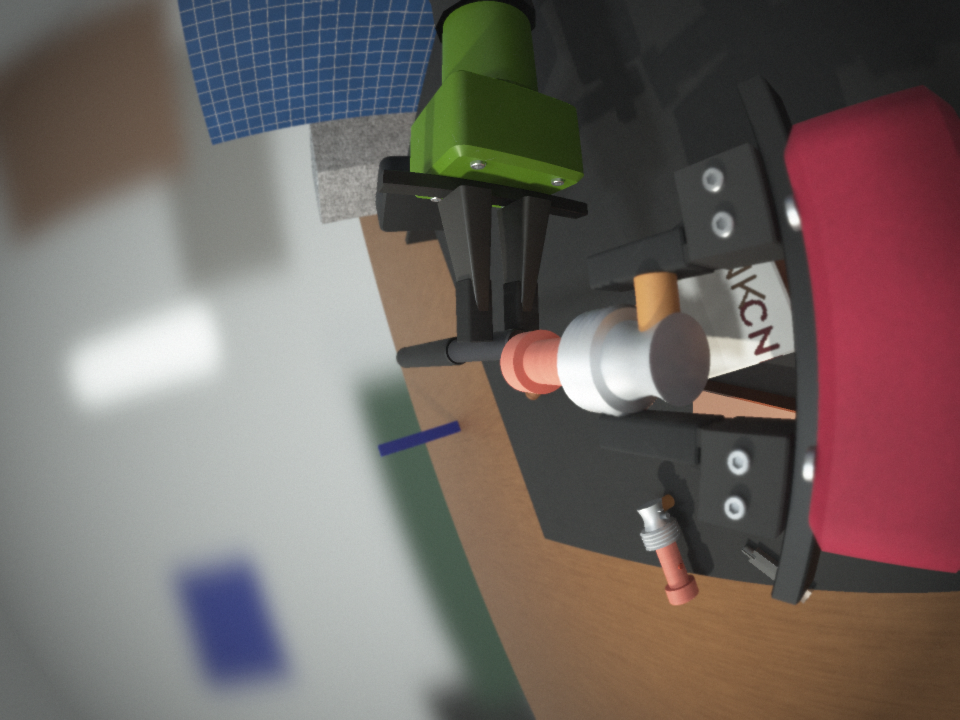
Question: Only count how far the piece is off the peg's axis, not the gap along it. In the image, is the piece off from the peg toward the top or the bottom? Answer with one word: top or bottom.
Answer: bottom

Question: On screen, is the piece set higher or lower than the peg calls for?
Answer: lower

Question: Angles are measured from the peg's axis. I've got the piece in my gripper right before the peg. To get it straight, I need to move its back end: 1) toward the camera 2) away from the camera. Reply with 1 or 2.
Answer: 2
